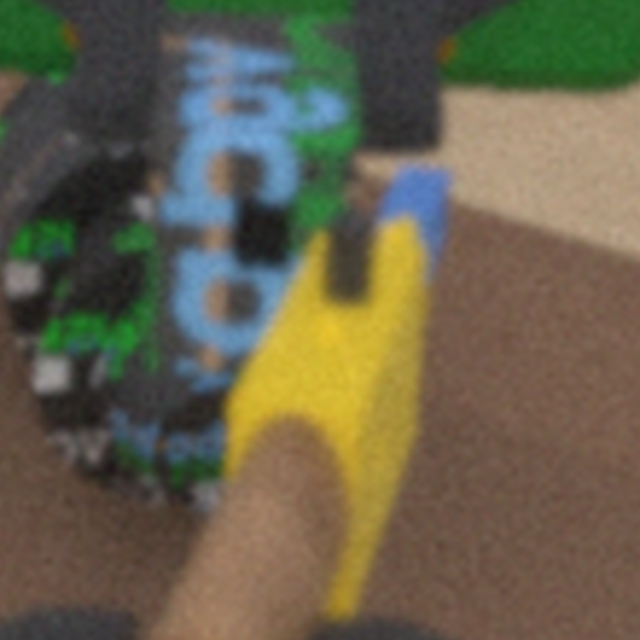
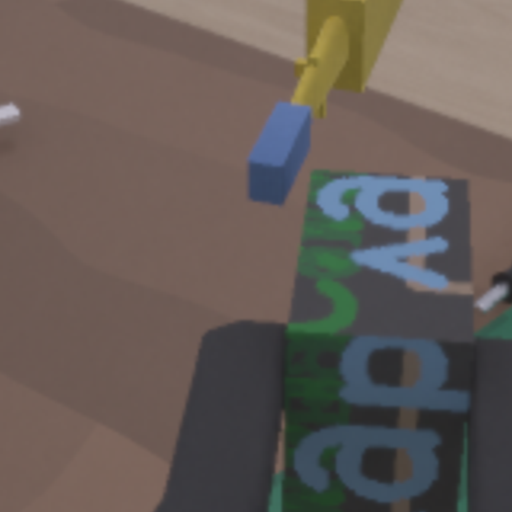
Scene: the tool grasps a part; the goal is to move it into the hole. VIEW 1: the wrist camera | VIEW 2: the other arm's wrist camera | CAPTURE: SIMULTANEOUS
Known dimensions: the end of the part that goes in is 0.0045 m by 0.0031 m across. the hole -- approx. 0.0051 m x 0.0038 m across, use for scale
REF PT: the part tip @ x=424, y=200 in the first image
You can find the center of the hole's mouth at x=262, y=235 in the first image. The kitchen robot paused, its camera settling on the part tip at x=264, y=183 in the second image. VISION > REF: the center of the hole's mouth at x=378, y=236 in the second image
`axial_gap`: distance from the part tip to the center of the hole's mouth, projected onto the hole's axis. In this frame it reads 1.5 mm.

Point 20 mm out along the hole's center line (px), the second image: x=386, y=119
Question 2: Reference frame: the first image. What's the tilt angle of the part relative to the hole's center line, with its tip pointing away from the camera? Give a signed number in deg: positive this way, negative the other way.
+7
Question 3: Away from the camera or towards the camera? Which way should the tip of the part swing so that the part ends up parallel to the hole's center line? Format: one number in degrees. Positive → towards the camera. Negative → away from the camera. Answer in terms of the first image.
+7
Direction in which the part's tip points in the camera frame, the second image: [-0.23, 0.49, -0.84]
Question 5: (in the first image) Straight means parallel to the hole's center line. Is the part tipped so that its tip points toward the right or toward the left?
Its tip points toward the right.
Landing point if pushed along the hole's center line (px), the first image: x=422, y=189
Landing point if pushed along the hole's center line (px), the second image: x=262, y=193
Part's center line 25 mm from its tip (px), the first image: x=361, y=347
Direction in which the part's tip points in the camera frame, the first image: [0.23, -0.24, 0.94]
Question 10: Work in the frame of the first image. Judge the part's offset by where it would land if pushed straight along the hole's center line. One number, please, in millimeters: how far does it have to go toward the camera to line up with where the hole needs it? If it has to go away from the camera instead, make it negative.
-2.7 mm
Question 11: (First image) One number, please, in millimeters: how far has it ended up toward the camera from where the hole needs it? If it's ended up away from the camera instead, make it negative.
+2.7 mm
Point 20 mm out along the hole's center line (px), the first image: x=260, y=389
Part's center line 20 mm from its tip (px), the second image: x=326, y=60
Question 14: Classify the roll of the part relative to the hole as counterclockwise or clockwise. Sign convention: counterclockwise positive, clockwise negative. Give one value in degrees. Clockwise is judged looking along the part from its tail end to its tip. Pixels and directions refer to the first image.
0
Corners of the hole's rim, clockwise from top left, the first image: x=234, y=198, x=293, y=200, x=290, y=272, x=231, y=270
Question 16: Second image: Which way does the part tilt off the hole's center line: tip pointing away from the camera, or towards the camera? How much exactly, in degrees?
7 degrees away
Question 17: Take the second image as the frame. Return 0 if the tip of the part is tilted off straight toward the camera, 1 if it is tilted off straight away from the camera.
1
